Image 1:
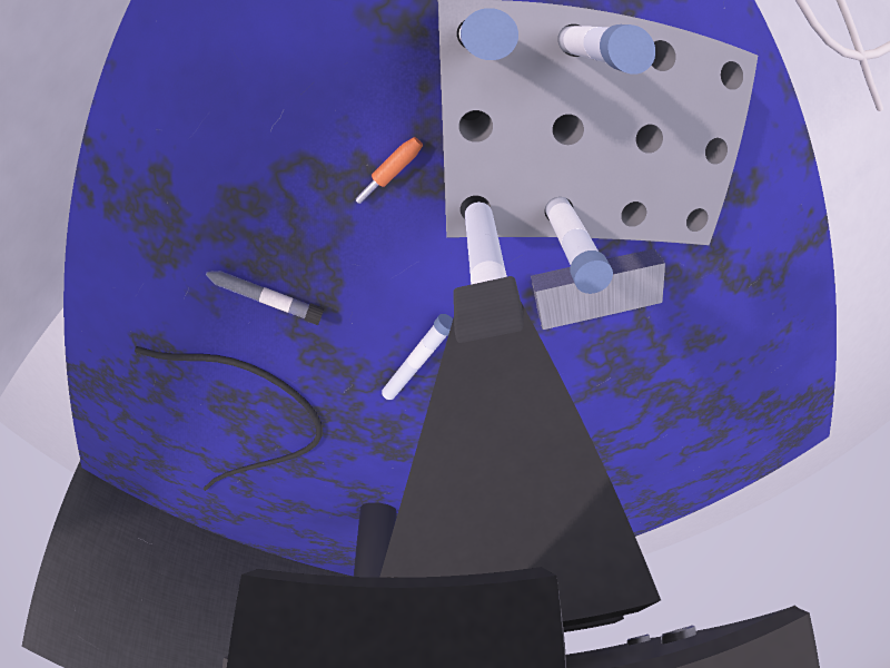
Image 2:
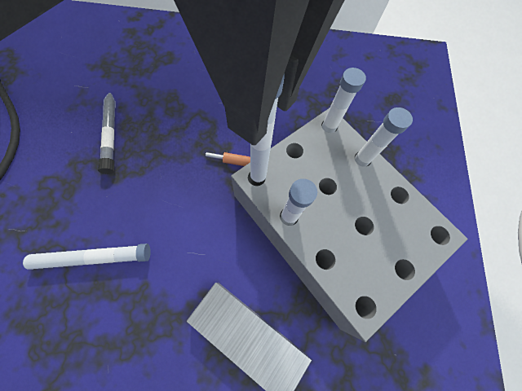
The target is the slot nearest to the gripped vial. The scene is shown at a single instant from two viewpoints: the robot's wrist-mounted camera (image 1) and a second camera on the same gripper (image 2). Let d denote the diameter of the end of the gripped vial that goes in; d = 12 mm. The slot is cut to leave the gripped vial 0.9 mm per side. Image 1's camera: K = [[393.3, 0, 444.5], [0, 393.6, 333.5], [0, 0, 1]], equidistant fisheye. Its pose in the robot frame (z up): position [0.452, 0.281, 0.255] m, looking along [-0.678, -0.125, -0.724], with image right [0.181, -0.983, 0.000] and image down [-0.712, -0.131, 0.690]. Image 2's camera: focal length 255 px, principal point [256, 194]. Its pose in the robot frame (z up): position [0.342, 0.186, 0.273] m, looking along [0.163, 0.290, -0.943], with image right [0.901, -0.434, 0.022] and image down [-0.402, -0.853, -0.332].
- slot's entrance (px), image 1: [475, 209]
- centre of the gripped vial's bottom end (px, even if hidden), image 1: [478, 213]
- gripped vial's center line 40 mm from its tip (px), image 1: [486, 264]
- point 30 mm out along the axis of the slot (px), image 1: [480, 243]
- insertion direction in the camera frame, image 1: [0.00, -0.69, 0.72]
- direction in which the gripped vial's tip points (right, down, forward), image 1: [0.00, -0.69, 0.72]
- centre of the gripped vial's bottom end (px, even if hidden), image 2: [258, 175]
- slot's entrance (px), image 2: [256, 177]
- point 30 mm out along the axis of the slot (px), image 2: [257, 159]
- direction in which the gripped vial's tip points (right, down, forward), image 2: [-0.02, 0.33, 0.94]
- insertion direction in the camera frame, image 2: [-0.02, 0.33, 0.94]
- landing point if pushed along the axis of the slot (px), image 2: [258, 178]
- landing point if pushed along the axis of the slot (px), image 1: [477, 208]
